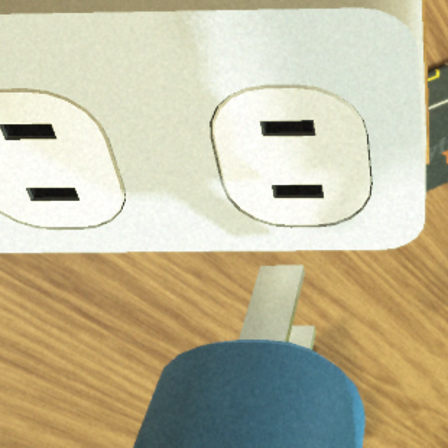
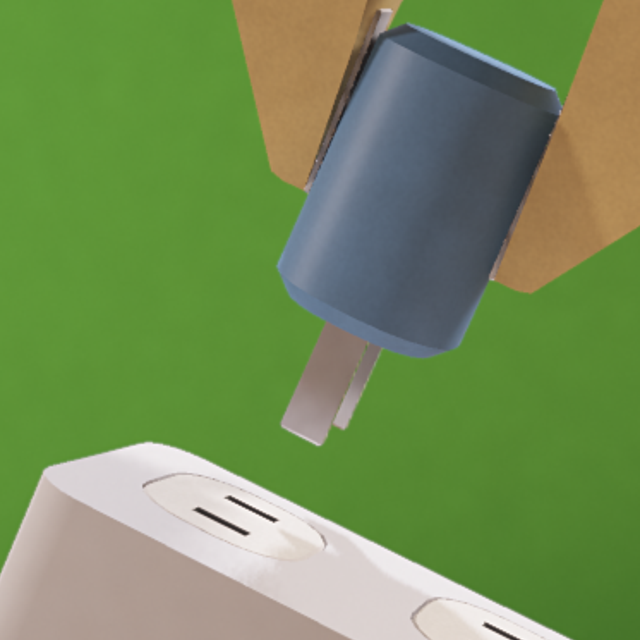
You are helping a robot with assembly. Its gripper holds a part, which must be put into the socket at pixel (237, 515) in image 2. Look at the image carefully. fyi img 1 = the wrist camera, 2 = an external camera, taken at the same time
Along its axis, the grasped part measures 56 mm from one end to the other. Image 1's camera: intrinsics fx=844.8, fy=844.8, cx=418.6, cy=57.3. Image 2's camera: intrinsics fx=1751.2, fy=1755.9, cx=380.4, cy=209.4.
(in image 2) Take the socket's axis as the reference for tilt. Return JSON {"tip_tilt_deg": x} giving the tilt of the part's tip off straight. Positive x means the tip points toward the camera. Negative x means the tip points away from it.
{"tip_tilt_deg": -5}
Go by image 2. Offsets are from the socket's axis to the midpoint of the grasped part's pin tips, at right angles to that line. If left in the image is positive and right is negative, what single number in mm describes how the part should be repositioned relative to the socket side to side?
+5 mm
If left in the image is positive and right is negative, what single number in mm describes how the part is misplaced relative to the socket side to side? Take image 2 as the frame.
-5 mm
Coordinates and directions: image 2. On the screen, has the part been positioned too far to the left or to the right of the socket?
It has been positioned too far to the right.
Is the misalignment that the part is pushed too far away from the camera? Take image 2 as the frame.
Yes
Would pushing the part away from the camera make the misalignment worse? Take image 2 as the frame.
Yes
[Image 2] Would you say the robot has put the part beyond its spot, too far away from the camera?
Yes
